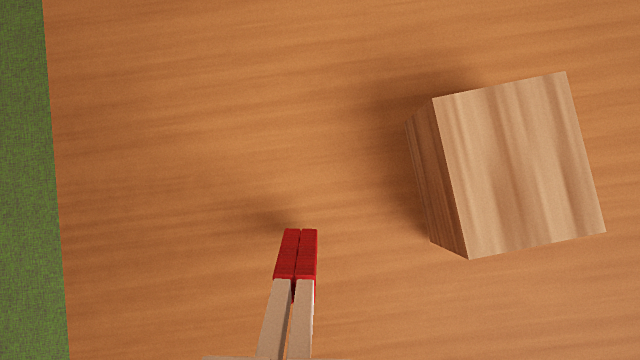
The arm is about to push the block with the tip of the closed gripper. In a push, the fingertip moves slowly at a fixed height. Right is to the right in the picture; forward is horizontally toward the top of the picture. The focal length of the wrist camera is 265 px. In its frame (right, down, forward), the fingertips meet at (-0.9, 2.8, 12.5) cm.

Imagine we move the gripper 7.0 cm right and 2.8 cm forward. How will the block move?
It slides along with almost no turn.
